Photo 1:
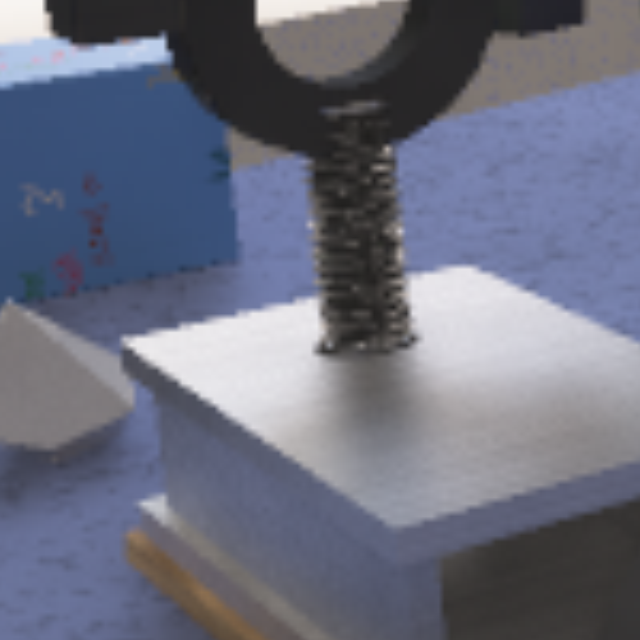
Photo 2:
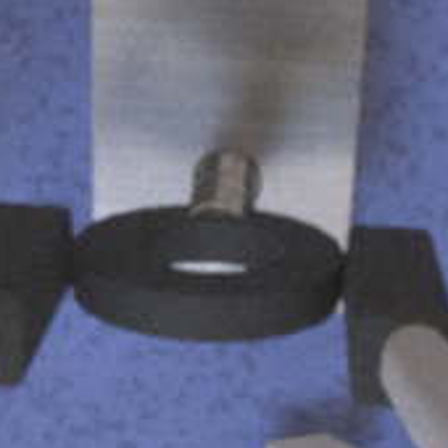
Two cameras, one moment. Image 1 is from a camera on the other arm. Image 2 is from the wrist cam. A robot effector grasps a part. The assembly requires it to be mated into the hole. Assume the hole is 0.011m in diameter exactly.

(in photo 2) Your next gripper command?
It's lined up and straight, so push it straight in.
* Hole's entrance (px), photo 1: (367,342)
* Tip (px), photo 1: (367,338)
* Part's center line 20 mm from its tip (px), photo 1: (350,161)
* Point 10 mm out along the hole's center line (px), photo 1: (359,254)
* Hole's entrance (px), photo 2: (227,182)
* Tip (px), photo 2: (226,182)
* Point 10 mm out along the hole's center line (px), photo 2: (223,200)
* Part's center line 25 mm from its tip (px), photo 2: (216,233)
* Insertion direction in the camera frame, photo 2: [-0.03, -0.37, 0.93]
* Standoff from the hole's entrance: 0 mm
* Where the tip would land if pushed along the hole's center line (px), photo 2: (227,182)
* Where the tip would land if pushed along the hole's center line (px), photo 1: (367,342)
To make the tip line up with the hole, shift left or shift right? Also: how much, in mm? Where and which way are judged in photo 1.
0 mm
